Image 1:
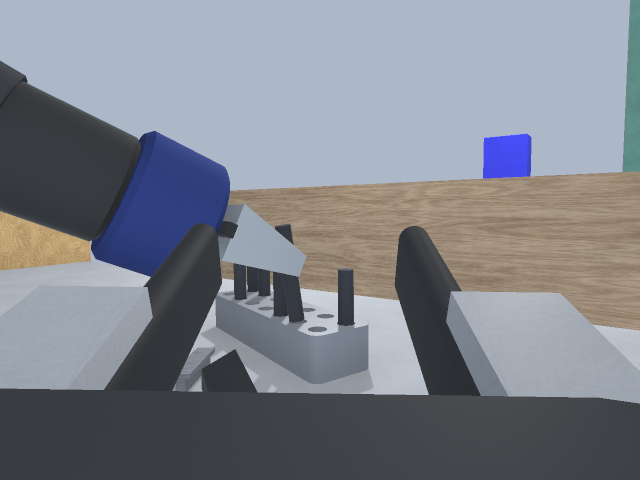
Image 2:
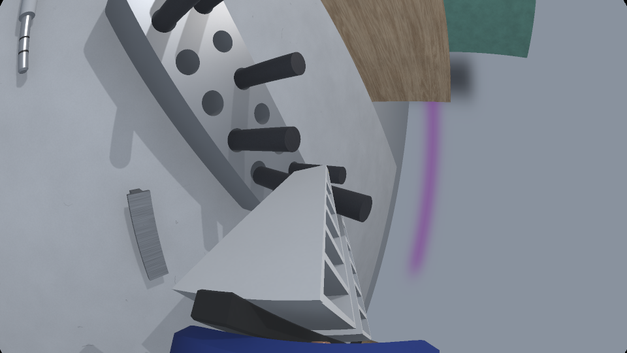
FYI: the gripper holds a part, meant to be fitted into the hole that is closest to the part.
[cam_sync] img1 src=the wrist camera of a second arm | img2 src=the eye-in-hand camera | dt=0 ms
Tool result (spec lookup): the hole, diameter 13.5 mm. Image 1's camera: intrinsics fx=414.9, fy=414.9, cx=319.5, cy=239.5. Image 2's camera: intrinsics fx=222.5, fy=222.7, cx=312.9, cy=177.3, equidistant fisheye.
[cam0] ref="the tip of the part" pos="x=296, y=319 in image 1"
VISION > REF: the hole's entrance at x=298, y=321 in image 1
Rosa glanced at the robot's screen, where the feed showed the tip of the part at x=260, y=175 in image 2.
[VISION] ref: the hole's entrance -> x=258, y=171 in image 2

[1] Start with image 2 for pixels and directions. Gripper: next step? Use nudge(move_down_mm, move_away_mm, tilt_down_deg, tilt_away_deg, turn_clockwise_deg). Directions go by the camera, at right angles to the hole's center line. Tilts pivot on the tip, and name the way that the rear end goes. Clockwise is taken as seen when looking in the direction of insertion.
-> nudge(-2.1, 0.1, -7, 6, 0)
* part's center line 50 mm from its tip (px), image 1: x=286, y=253
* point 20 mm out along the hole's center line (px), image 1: x=297, y=294
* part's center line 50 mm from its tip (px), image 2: x=326, y=196
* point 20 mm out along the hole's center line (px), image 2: x=283, y=174
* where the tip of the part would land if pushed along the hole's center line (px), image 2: x=258, y=175
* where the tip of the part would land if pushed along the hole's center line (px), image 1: x=296, y=322
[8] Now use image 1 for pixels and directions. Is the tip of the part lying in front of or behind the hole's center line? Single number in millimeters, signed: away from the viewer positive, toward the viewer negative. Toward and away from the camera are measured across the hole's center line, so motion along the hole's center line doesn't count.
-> -1.9
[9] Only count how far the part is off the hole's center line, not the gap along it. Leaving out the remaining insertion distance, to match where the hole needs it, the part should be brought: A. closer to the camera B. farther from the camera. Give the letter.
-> B
